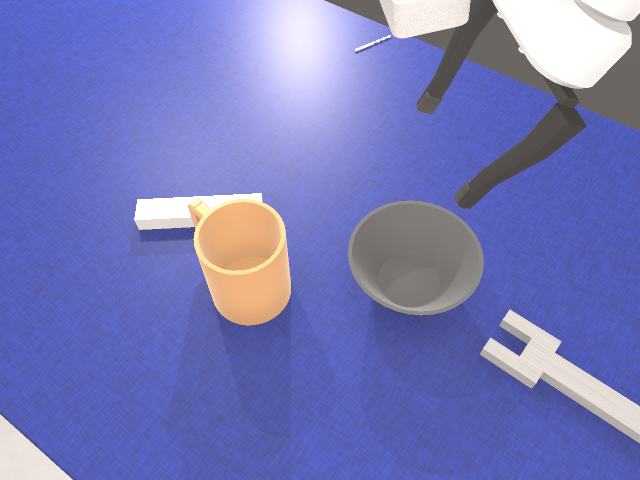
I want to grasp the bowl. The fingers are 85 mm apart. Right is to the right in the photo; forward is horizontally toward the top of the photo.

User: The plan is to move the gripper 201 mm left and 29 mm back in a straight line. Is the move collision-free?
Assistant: Yes.
